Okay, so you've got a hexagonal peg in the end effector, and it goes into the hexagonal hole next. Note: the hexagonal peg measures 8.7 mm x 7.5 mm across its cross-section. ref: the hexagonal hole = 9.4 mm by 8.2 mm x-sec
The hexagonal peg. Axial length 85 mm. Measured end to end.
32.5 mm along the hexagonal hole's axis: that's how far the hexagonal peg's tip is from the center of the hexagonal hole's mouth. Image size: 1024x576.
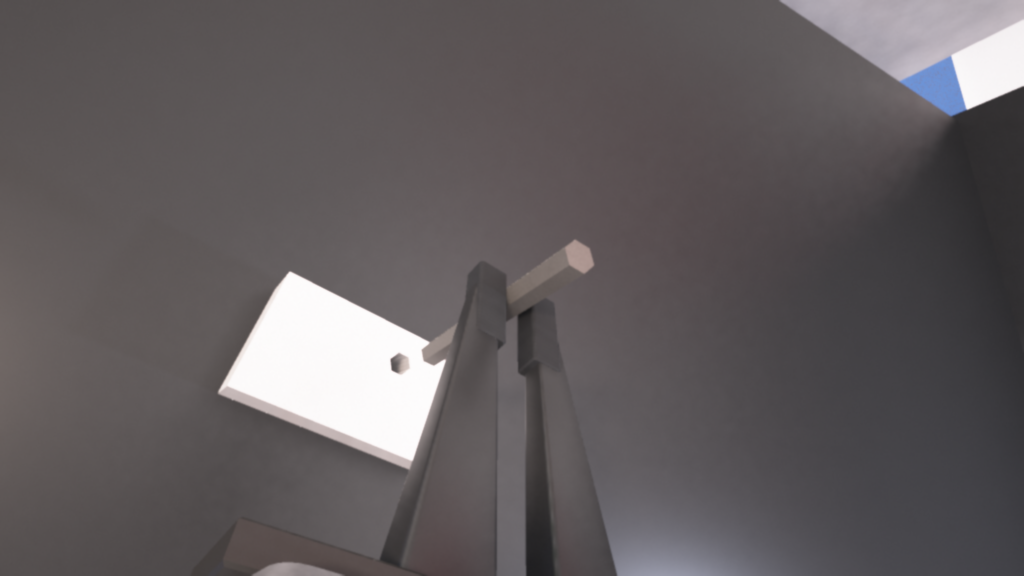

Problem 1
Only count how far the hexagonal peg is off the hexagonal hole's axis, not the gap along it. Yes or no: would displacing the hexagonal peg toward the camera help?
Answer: No
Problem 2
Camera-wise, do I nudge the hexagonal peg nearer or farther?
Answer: farther
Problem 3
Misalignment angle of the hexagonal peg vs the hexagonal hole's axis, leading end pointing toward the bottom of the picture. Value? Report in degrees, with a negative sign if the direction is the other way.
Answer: 6.6
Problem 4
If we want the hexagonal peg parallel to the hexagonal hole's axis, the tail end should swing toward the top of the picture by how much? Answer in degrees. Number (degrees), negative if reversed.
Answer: -6.6
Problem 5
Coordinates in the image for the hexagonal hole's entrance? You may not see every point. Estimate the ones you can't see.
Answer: (400, 363)
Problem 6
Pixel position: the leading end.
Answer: (431, 354)
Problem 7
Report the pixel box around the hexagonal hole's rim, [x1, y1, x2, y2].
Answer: [390, 352, 410, 375]
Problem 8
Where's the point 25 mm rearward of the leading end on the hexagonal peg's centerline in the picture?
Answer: (463, 333)
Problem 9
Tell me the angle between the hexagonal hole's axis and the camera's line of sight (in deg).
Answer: 23.3 deg
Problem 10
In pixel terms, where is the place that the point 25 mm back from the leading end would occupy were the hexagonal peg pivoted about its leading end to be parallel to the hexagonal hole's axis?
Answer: (465, 342)
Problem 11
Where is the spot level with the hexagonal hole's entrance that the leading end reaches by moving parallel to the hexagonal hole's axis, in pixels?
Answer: (396, 366)
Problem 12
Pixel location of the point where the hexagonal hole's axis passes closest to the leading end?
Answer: (435, 351)
